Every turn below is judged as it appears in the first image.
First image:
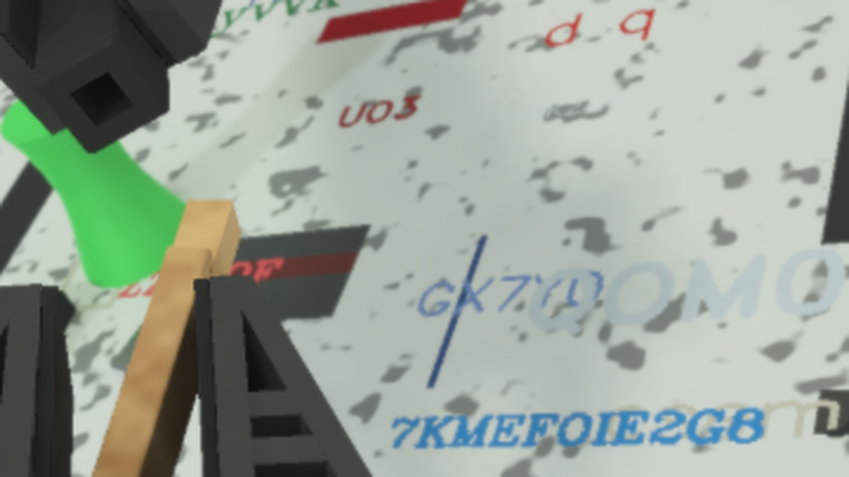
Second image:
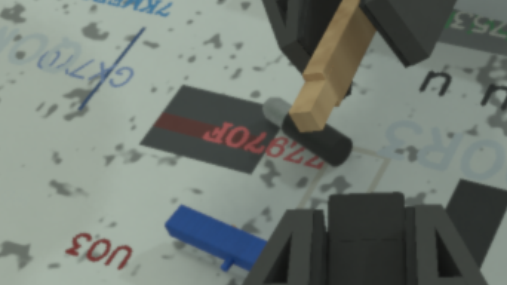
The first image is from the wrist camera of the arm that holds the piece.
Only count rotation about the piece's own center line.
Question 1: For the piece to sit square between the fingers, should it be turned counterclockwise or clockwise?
Clockwise
